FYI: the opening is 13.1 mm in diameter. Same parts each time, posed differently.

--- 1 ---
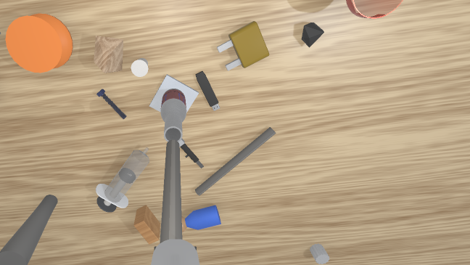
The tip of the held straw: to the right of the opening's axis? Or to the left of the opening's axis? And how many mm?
0.0 mm
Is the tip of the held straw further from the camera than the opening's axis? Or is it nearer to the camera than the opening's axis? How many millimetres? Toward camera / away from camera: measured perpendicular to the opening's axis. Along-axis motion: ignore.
0.0 mm
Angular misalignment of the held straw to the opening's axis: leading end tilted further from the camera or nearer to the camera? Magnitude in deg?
0°
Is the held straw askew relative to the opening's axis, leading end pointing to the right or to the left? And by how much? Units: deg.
0°
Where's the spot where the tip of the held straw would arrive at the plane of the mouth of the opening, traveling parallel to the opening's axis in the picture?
(173, 135)
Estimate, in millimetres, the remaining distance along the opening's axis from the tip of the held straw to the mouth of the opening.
19.4 mm

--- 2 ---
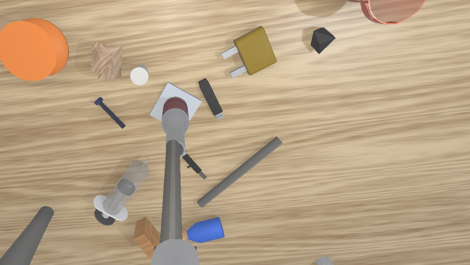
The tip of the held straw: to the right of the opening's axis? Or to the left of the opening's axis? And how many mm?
left, 1.9 mm
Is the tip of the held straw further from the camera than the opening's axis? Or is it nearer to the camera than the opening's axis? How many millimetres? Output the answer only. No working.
nearer, 3.6 mm
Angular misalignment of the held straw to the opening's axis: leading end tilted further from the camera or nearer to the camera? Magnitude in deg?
0°
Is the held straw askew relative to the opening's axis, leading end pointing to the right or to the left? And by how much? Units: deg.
0°
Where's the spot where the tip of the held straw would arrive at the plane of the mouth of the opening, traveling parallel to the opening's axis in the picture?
(172, 145)
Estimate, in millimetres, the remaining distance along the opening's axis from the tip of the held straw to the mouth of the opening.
0.1 mm

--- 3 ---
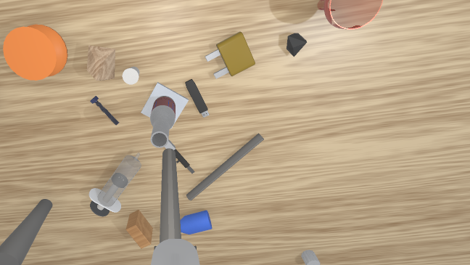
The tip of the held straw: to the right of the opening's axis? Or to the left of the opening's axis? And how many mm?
right, 9.1 mm
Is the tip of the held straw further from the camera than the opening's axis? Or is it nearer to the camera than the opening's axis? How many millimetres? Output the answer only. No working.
nearer, 1.2 mm
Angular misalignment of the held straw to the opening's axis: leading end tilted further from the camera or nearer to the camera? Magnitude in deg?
further, 2°
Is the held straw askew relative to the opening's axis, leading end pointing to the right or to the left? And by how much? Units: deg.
left, 2°
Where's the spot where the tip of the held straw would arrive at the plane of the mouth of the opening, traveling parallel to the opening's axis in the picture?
(169, 139)
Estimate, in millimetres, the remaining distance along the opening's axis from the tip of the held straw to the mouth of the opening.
27.7 mm

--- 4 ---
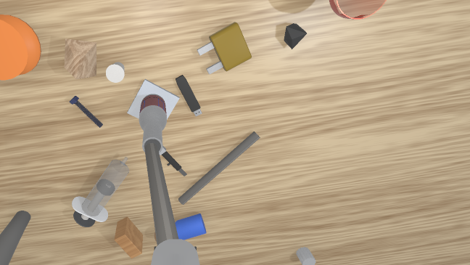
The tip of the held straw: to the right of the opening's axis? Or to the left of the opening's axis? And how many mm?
left, 0.9 mm
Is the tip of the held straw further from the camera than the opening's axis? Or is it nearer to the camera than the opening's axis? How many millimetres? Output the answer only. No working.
further, 1.7 mm
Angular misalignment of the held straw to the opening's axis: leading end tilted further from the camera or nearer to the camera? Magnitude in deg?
further, 1°
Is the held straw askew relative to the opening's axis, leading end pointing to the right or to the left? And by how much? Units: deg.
left, 5°
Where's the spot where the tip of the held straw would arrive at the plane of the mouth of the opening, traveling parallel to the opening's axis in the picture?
(151, 148)
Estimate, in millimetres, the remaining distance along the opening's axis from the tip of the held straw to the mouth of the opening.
1.0 mm

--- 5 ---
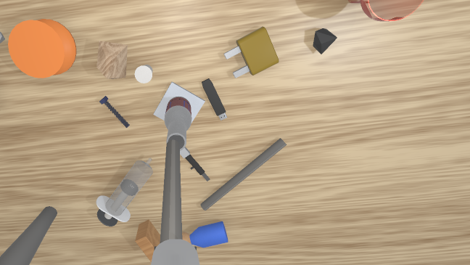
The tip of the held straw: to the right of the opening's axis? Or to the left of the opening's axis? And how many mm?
left, 2.4 mm
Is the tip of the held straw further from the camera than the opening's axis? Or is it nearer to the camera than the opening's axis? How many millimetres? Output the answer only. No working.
further, 1.3 mm
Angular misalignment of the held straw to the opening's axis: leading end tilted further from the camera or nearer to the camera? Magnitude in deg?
nearer, 3°
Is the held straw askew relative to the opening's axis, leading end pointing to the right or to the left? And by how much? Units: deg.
left, 2°
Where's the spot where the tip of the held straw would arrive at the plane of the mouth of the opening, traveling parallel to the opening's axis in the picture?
(173, 143)
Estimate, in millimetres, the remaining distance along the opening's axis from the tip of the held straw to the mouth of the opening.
4.1 mm

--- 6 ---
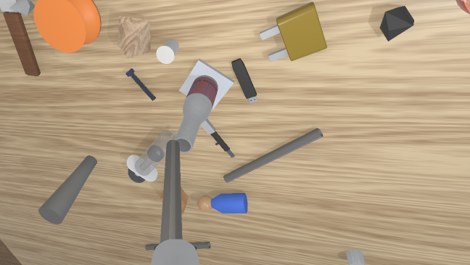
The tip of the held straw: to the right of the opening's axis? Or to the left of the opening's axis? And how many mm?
left, 6.8 mm
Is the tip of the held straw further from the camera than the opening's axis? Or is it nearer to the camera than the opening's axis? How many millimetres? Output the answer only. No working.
further, 2.3 mm
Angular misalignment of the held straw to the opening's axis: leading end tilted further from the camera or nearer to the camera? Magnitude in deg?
further, 18°
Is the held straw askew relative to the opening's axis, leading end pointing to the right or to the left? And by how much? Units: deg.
left, 10°
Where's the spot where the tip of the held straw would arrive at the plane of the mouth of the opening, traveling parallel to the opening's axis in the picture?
(173, 144)
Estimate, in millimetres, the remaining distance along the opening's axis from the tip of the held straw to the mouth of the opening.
2.0 mm

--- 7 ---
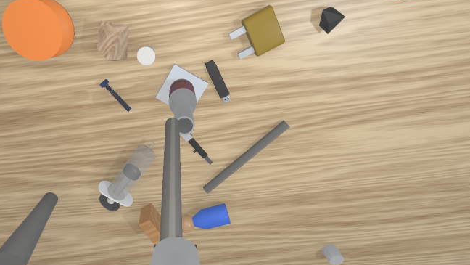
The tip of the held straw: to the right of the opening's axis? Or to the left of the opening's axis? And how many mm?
left, 9.0 mm
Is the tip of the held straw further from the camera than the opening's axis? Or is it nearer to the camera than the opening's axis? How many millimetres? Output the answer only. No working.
nearer, 4.6 mm
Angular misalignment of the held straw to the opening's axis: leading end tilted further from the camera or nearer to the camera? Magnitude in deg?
nearer, 10°
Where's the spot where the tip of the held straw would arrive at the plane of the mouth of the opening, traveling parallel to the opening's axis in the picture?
(172, 120)
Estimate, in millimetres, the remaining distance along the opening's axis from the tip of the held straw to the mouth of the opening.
5.8 mm

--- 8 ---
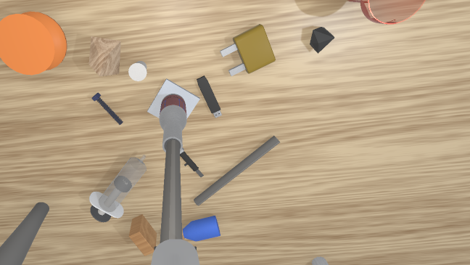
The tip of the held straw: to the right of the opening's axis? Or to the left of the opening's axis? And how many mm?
right, 0.4 mm
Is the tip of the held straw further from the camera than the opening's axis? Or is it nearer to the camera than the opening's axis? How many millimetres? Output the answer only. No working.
nearer, 0.4 mm
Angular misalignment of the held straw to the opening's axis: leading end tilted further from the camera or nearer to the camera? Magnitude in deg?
0°
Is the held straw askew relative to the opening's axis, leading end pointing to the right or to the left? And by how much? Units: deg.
0°
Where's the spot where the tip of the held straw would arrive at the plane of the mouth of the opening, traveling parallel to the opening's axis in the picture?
(172, 145)
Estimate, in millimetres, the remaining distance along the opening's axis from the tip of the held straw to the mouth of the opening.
0.3 mm
